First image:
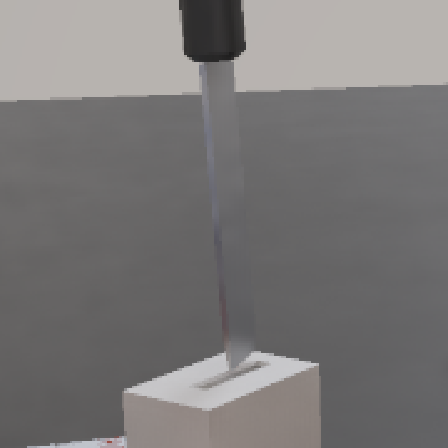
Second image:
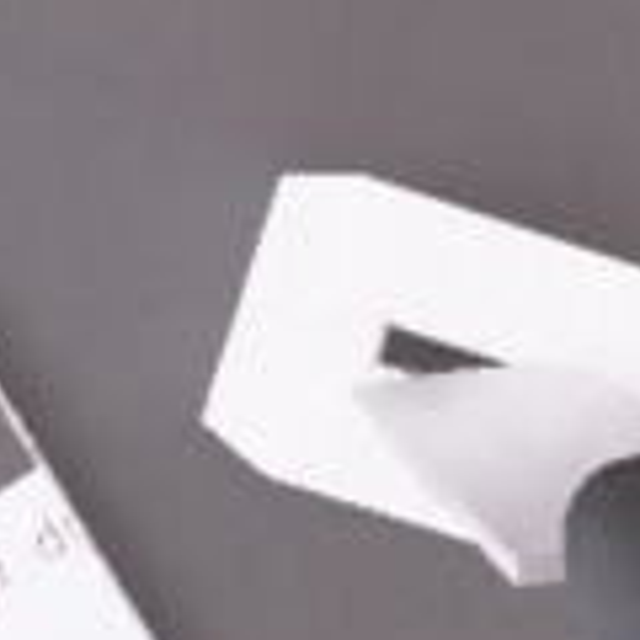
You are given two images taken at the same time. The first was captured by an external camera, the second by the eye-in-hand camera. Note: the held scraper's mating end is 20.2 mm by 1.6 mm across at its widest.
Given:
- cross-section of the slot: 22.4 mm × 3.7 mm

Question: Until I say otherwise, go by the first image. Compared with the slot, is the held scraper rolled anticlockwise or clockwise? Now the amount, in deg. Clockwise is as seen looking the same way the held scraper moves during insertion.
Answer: 24° anticlockwise
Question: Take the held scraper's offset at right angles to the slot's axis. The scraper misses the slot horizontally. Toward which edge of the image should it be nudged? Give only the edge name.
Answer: left
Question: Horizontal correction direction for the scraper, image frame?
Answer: left
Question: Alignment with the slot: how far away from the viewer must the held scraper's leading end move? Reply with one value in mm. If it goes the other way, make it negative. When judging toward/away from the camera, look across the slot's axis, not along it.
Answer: -4
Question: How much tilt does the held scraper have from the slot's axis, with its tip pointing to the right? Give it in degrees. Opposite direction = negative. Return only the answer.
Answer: +2
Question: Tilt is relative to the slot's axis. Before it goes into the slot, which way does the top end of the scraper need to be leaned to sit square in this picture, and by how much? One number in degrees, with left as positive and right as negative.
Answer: -2°
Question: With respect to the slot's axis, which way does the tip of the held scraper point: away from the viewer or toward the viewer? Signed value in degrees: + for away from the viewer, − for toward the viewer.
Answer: -3
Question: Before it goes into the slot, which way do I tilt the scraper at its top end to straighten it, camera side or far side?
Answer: Camera side
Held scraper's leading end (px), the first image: (242, 361)
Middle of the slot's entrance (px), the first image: (231, 374)
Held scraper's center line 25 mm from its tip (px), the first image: (233, 262)
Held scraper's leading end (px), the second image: (453, 376)
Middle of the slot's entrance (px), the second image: (504, 383)
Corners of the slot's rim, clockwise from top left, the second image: (390, 323), (630, 401), (617, 443), (377, 364)
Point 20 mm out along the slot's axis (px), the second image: (561, 404)
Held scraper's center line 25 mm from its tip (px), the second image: (513, 421)
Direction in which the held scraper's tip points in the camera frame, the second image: [-0.13, 0.03, 0.99]
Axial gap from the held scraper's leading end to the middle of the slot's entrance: 2 mm
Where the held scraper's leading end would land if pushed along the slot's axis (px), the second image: (448, 375)
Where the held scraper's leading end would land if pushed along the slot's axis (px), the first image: (242, 368)
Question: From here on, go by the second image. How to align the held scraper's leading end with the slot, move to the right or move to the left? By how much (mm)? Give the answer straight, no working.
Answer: 5 mm right
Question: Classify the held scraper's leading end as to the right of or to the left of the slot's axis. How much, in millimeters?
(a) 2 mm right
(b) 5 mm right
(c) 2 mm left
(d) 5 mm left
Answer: d
